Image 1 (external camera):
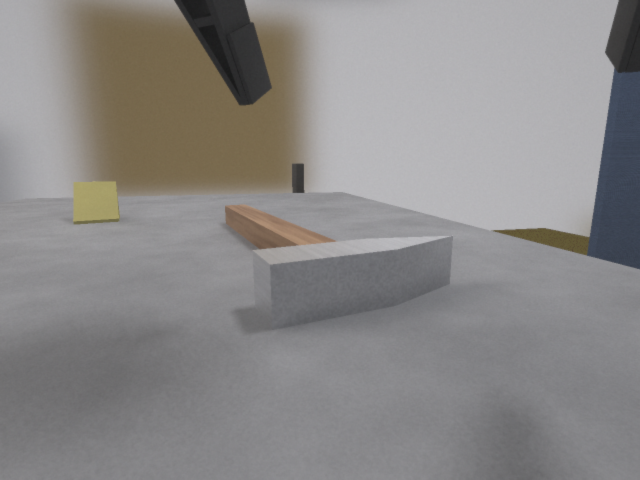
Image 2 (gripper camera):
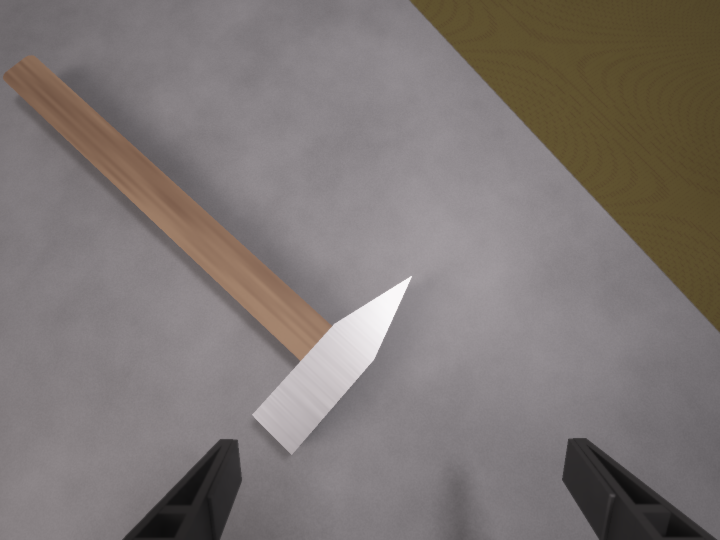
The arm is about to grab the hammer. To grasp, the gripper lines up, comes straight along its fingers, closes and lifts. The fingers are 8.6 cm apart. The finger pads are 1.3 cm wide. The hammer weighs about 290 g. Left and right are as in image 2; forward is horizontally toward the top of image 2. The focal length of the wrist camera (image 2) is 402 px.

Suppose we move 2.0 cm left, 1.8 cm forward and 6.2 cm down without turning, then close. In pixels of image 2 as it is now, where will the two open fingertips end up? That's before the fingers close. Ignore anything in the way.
(240, 384) and (442, 384)

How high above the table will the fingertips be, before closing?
1.0 cm

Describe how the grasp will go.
It's held firmly, and lifts cleanly.

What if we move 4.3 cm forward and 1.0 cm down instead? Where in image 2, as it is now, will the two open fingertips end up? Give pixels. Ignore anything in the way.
(259, 305) and (531, 304)

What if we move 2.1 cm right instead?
(317, 460) and (642, 459)

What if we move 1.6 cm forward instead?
(244, 398) and (557, 397)
